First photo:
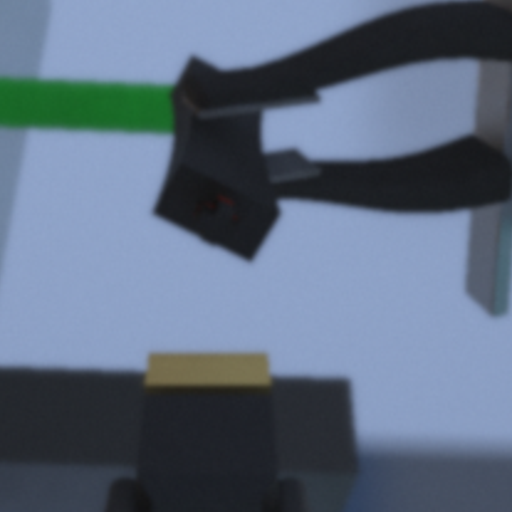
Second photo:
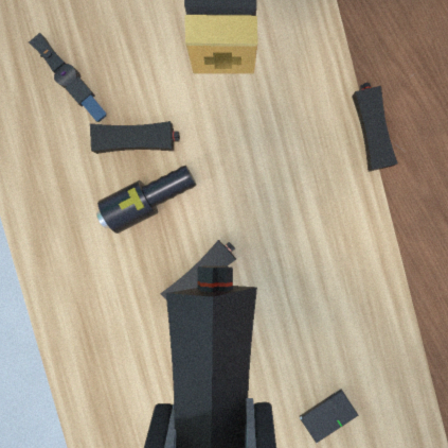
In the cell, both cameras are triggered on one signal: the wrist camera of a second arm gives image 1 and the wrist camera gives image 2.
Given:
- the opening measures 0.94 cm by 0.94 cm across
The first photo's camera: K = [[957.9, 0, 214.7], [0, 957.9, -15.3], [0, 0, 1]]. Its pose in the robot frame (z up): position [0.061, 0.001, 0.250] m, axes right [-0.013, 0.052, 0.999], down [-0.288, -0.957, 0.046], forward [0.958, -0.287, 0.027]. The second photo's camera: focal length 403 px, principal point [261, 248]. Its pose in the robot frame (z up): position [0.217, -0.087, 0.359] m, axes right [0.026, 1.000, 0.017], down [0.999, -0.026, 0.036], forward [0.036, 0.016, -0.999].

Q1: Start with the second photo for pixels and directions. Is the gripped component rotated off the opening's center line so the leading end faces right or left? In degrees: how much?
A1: 2° right
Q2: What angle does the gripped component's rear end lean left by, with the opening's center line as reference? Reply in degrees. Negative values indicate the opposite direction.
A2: 2
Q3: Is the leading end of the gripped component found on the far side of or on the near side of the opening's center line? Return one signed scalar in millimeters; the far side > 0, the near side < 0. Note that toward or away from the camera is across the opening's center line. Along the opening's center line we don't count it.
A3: -1
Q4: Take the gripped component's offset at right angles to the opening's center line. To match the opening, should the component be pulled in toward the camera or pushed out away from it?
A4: Pushed out
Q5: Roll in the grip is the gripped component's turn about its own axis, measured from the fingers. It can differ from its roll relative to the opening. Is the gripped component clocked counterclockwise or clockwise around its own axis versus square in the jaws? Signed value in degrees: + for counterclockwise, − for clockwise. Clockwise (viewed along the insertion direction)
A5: 28
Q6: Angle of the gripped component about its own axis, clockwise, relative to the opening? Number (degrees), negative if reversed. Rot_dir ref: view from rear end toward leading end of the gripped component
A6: -28
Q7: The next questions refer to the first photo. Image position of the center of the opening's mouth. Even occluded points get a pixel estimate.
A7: [208, 400]
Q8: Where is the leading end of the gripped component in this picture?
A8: [216, 228]
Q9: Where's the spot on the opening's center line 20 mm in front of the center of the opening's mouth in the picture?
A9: [209, 313]
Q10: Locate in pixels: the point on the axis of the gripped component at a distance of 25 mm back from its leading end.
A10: [217, 171]
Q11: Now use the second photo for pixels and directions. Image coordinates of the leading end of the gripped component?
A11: [215, 266]
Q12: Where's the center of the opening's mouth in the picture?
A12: [222, 61]
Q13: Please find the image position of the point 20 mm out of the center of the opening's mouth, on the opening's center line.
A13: [225, 140]
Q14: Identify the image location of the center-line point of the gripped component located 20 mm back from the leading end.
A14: [214, 346]
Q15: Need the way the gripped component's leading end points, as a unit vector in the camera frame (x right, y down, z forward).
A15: [0.02, -1.00, -0.01]
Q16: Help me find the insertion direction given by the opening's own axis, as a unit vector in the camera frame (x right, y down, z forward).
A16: [-0.03, -1.00, -0.02]
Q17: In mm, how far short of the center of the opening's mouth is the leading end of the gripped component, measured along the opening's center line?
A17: 52 mm
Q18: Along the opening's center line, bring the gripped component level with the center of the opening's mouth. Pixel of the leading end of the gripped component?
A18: [209, 58]
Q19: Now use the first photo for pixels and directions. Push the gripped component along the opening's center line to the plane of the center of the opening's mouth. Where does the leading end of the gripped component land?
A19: [216, 420]
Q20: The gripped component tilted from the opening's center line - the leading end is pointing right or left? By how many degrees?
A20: 0°
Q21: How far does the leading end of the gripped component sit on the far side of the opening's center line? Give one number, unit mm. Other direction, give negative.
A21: 3
